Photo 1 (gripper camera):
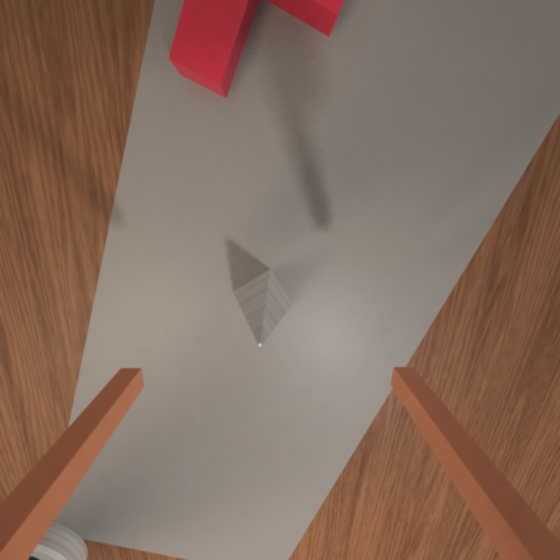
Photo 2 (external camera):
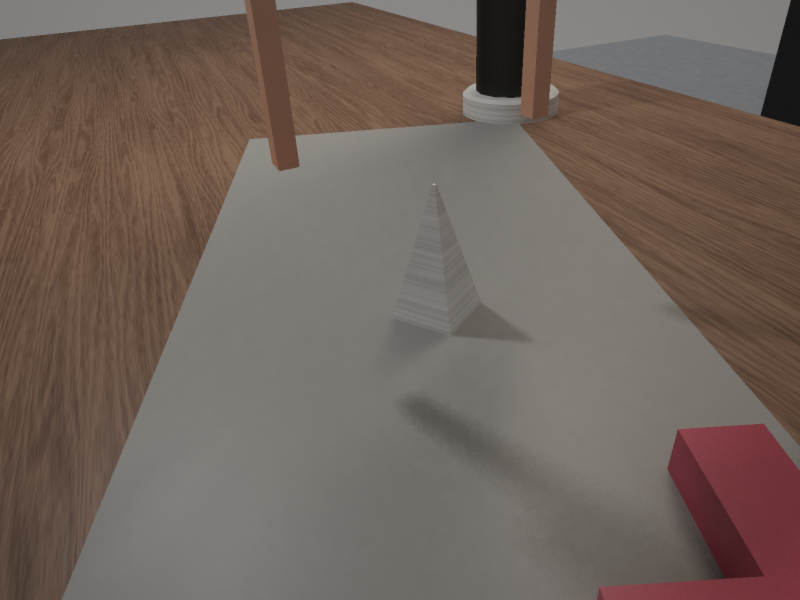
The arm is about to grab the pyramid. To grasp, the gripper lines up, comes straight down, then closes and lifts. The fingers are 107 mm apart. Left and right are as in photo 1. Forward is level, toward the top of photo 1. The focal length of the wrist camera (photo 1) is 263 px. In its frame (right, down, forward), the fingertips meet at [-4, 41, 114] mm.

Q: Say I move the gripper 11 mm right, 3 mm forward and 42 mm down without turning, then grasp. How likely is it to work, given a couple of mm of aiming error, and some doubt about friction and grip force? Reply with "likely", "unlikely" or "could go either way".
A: could go either way

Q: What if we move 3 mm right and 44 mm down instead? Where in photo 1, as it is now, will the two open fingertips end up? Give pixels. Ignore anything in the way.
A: [184, 327] and [364, 327]

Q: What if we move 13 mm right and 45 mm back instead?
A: [185, 455] and [405, 452]

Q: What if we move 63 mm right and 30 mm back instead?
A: [291, 427] and [513, 424]

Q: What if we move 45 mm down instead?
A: [178, 326] and [358, 327]
